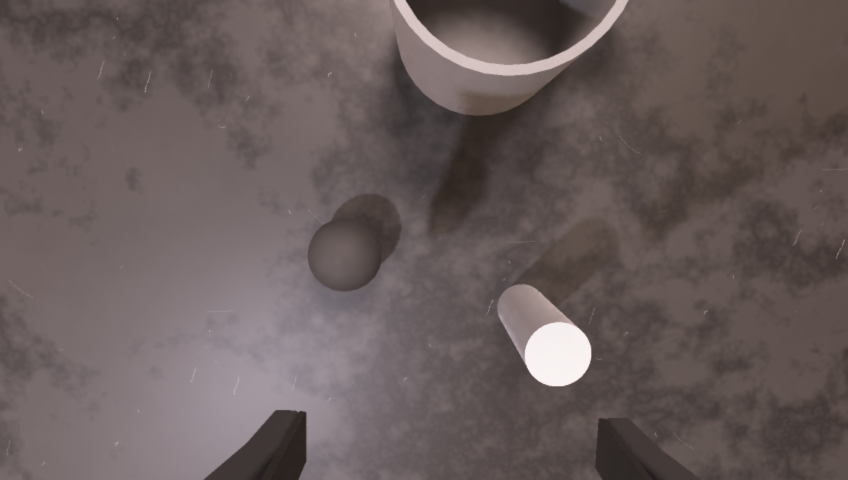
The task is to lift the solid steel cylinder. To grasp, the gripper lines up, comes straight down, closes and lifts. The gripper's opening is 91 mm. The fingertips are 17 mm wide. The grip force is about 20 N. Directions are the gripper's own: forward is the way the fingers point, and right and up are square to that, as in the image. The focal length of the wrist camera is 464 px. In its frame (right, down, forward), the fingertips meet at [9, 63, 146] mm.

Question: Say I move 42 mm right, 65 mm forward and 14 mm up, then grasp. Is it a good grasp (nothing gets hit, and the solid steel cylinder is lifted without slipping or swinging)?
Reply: Yes.

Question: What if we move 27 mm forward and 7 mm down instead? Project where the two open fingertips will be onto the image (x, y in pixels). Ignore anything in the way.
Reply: [325, 414] and [569, 420]

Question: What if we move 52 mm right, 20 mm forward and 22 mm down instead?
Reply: [465, 467] and [716, 472]
